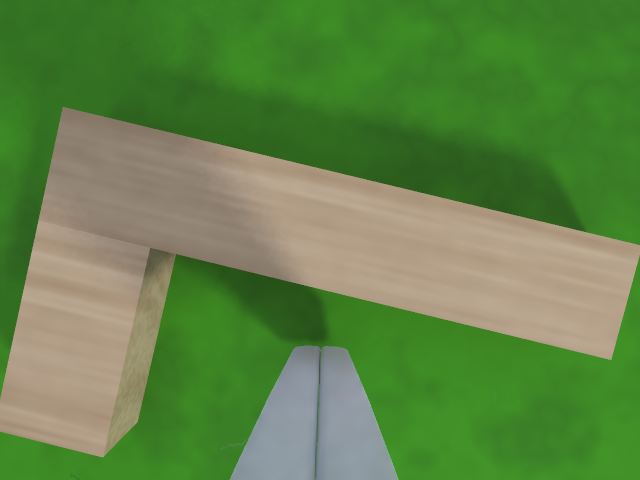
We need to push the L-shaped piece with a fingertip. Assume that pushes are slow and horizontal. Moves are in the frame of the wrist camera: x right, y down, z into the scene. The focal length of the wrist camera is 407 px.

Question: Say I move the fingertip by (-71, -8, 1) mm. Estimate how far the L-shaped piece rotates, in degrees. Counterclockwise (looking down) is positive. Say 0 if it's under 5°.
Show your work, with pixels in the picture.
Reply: The push goes from (320, 357) to (39, 323).
In the picture, it goes mostly left.
The center of mass is at (268, 259).
The push's line passes below the center of mass.
Pushing left, below the center of mass, turns it clockwise.
Answer: -15
